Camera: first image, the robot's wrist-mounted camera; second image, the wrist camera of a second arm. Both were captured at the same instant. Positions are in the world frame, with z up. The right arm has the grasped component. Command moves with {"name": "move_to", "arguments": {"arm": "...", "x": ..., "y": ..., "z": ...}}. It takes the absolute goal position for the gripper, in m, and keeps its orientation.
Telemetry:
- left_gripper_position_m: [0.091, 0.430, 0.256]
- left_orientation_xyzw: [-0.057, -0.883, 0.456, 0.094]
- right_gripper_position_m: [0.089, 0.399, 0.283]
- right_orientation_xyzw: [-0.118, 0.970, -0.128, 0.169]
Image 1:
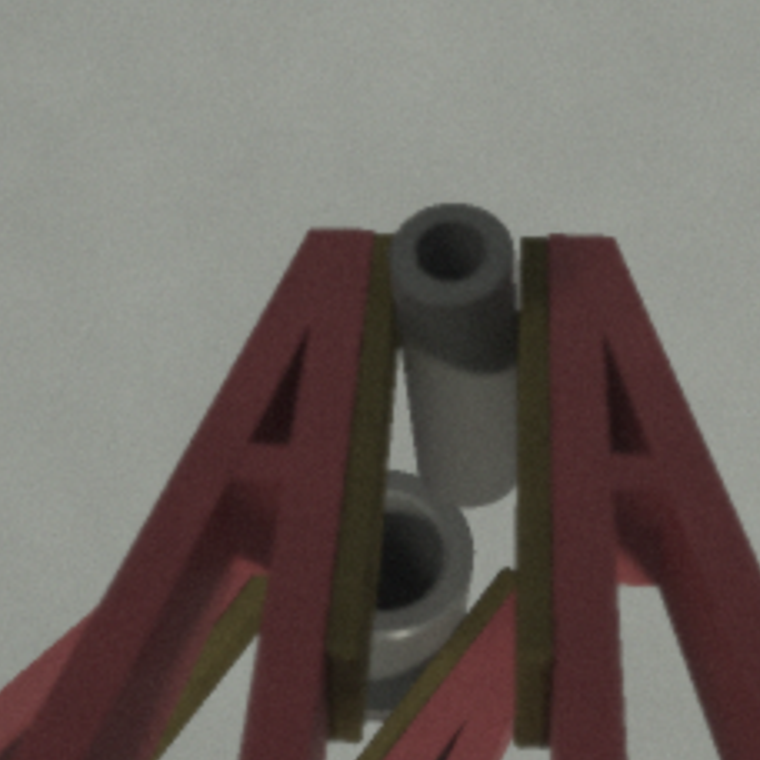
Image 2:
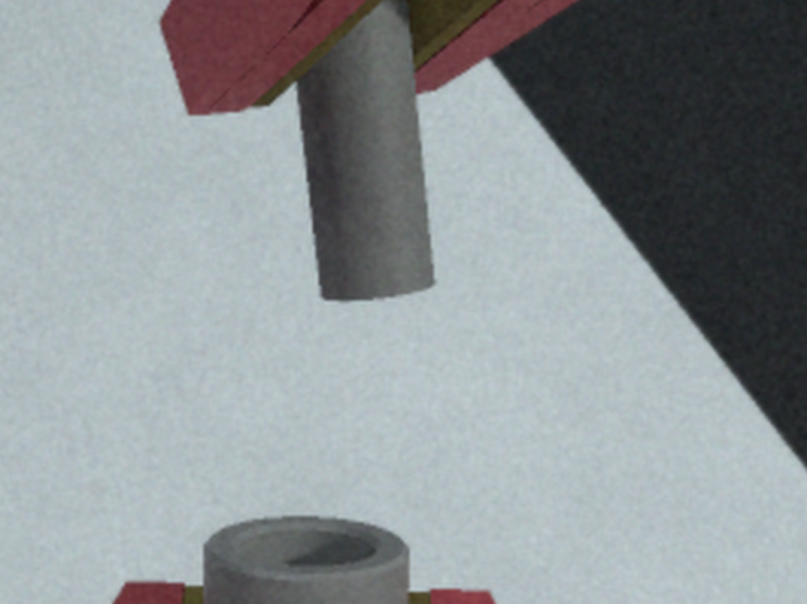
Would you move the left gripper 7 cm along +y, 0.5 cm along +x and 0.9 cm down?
{"name": "move_to", "arguments": {"arm": "left", "x": 0.096, "y": 0.500, "z": 0.247}}
